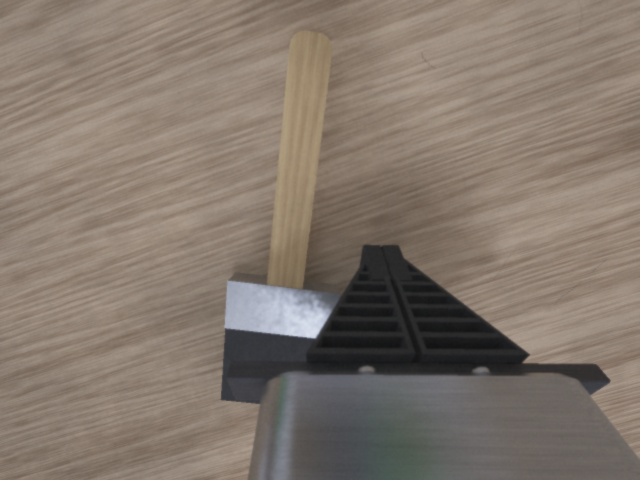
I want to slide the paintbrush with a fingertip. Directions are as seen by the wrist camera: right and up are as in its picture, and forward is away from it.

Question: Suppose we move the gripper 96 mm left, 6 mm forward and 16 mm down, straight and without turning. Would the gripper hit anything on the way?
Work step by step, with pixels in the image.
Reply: Path of the gripper's tip: [378, 259] to [200, 286]
Height above the table: 6 mm to 1 mm
After 10 mm, a finger hits the paintbrush at [333, 293].
Answer: Yes

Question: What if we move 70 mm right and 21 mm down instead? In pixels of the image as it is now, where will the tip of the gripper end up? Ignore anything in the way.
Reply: [511, 299]

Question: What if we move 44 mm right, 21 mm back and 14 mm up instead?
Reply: [488, 229]

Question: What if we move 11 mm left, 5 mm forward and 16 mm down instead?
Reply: [356, 288]

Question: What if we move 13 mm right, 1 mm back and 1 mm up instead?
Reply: [403, 257]
